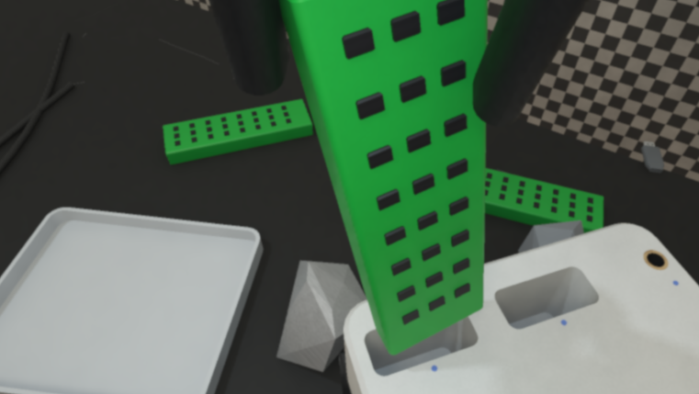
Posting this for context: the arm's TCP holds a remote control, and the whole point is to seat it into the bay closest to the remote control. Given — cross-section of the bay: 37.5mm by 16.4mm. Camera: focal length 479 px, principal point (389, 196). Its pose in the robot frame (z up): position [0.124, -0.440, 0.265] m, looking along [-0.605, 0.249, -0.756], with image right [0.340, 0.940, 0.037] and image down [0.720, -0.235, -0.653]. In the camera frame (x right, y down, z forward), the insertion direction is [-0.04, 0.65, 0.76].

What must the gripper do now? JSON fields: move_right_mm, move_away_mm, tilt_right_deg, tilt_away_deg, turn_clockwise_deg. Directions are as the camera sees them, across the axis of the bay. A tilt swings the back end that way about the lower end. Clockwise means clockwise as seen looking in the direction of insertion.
{"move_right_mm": -1.1, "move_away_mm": -1.9, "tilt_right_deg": 10, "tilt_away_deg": -1, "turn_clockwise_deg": 6}

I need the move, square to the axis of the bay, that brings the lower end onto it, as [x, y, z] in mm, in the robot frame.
[1.0, -2.0, 0.0]

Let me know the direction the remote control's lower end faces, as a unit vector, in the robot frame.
[0.12, 0.14, -0.98]

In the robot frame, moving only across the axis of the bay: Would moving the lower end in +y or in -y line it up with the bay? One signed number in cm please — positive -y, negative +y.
0.20

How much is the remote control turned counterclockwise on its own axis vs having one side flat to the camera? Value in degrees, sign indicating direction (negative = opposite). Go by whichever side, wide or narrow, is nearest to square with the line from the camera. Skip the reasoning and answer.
22.5

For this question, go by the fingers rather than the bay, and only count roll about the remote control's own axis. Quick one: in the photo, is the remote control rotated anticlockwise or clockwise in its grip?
It's rotated anticlockwise in its grip.

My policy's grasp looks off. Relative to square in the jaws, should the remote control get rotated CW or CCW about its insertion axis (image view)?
CW
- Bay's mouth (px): (421, 338)
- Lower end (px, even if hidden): (429, 316)
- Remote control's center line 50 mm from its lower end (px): (415, 211)
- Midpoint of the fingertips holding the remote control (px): (379, 86)
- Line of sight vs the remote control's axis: 30.5°
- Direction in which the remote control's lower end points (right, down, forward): [0.13, 0.70, 0.71]
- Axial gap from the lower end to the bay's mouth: 1.30 cm
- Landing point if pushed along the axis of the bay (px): (425, 333)
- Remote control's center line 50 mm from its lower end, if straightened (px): (450, 220)
